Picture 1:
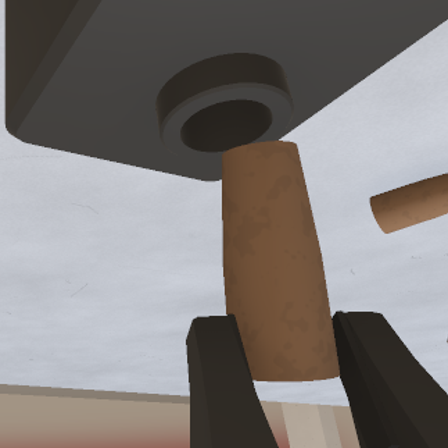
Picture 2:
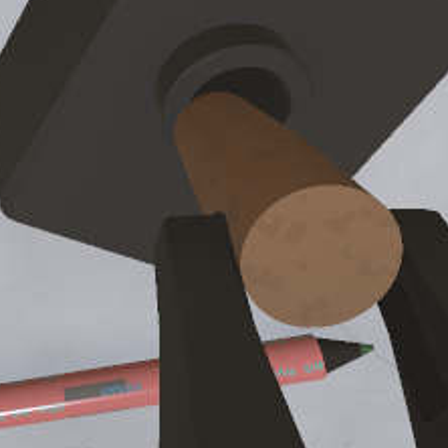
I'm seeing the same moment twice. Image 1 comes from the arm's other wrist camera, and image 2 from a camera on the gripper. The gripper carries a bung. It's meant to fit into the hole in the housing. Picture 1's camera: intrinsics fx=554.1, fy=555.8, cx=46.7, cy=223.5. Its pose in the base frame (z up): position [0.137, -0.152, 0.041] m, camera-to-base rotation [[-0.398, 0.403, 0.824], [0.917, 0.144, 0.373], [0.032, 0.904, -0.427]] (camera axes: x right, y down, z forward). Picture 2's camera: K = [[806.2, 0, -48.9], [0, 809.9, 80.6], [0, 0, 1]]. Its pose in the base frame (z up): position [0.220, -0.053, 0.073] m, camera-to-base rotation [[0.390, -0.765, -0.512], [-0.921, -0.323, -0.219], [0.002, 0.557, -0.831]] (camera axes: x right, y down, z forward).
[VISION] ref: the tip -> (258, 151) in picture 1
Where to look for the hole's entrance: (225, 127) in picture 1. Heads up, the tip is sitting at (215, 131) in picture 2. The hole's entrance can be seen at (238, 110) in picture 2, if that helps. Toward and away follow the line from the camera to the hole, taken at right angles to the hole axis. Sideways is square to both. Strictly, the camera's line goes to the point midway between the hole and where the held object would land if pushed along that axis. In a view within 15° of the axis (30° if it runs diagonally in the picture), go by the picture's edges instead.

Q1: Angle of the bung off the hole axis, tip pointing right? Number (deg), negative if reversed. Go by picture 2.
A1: -7.1
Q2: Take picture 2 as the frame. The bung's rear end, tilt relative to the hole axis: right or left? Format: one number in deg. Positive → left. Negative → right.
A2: -7.1
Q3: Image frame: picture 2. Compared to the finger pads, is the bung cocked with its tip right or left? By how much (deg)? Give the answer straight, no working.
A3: 1.4 degrees right
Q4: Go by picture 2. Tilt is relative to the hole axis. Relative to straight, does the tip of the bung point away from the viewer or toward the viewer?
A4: away
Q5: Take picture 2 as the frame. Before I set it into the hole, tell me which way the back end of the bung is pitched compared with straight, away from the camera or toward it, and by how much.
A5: Toward the camera by 15.6°
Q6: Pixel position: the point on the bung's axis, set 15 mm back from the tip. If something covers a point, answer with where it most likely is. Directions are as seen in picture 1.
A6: (271, 267)
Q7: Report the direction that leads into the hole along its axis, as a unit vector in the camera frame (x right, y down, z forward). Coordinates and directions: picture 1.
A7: [-0.03, -0.90, 0.43]
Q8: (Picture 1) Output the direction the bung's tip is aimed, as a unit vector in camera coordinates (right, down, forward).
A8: [-0.05, -0.99, 0.14]
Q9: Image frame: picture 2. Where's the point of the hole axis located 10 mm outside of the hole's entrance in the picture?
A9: (267, 167)
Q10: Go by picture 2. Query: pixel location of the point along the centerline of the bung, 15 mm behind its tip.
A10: (262, 187)
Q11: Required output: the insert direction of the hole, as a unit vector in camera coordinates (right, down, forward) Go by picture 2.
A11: [0.00, -0.56, 0.83]
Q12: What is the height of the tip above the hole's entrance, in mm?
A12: 3.8
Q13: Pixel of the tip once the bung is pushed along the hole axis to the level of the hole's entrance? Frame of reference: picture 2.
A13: (206, 111)
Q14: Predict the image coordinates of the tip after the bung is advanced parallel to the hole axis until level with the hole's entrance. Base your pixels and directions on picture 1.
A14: (253, 126)
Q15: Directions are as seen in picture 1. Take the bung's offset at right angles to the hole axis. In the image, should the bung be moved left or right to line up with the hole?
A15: Left
